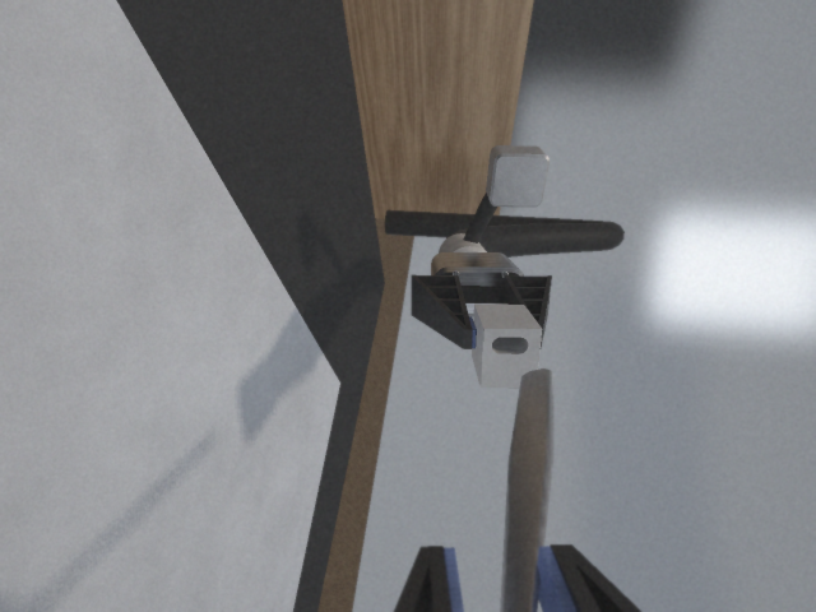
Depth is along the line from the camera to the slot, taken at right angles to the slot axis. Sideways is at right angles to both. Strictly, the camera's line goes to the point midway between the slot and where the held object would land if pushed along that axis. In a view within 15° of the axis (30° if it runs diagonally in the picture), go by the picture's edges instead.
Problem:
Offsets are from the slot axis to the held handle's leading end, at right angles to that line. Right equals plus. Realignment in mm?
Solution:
-4.9 mm
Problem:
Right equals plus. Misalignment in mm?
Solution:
4.9 mm
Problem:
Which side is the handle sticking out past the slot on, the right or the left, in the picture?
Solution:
right
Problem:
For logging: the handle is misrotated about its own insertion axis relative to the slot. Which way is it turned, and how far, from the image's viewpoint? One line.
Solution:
counterclockwise 22.4 degrees
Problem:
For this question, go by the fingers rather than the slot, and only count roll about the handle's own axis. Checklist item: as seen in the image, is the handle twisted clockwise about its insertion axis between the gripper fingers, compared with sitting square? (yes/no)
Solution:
No
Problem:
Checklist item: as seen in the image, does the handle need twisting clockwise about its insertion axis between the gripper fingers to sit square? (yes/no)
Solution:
Yes
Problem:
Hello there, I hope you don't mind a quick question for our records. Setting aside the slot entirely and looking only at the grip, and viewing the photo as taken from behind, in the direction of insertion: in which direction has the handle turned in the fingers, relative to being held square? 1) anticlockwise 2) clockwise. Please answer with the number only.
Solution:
1
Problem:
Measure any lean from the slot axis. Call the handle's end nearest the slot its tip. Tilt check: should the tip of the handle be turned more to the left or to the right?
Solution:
left
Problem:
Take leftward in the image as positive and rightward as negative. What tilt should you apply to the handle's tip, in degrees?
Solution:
14.7°
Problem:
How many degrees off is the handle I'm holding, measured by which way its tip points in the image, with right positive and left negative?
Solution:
14.7°
